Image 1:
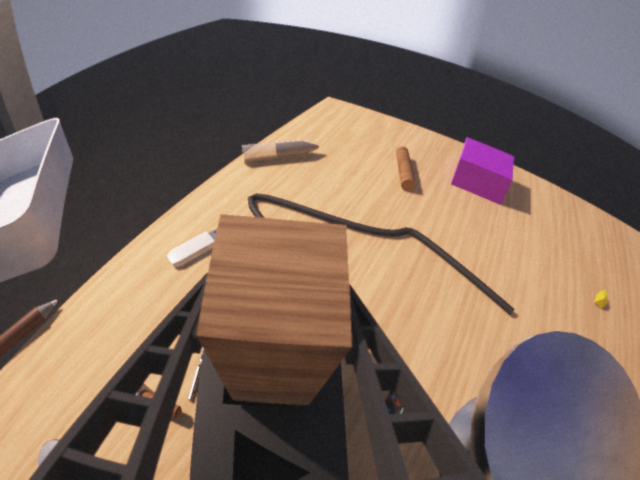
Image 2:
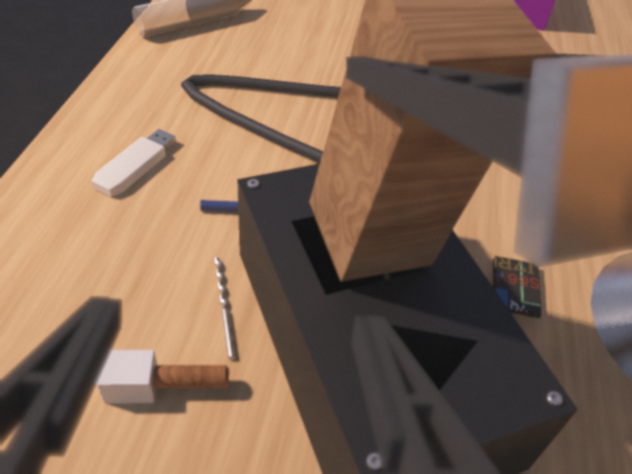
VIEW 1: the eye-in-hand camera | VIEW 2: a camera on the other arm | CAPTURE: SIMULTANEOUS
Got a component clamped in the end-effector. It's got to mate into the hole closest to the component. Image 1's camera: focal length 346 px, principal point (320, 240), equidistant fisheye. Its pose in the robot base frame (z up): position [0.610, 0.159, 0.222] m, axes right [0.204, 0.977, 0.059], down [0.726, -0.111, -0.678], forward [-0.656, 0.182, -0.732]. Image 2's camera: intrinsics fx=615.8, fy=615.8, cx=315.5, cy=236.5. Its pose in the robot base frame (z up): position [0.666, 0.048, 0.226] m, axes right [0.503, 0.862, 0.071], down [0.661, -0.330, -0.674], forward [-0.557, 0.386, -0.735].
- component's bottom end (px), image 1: (272, 367)
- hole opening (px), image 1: (261, 371)
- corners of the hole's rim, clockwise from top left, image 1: (229, 337), (298, 339), (299, 406), (222, 403)
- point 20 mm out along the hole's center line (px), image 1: (258, 356)
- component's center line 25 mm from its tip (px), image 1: (273, 354)
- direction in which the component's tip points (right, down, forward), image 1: [-0.14, 0.58, 0.80]
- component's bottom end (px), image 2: (369, 232)
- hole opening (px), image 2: (354, 245)
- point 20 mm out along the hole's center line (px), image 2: (360, 208)
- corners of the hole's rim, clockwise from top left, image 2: (290, 220), (378, 201), (421, 270), (325, 295)
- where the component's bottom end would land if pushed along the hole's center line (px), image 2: (368, 241)
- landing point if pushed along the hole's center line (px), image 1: (273, 371)
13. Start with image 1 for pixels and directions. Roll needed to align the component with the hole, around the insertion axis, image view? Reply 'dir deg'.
ccw 2
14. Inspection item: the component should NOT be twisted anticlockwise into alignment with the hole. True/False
False
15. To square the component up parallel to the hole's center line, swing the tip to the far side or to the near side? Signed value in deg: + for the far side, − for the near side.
-8
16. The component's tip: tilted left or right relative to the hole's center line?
left
